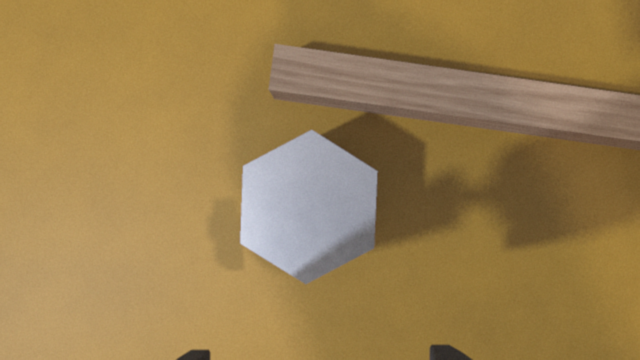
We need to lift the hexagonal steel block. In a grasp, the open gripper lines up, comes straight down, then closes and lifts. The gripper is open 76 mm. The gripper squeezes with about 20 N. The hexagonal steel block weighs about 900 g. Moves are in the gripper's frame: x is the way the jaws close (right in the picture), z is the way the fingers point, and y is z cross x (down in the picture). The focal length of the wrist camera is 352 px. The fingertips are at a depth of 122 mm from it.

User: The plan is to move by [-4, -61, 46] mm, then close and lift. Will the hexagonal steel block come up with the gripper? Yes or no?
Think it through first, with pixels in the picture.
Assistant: Open fingertips: [229, 181] and [389, 179]
Their height above the table: 25 mm
Way in: clear.
The fingers overlap it by 13 mm from their tips.
Width at the pads: 58 mm
Once gripped, the pads press on it head-on.
Weight: about 900 g
Center of mass: [309, 203], 12 mm horizontally from the middle of where it's gripped
The pads can hold that.
Answer: Yes
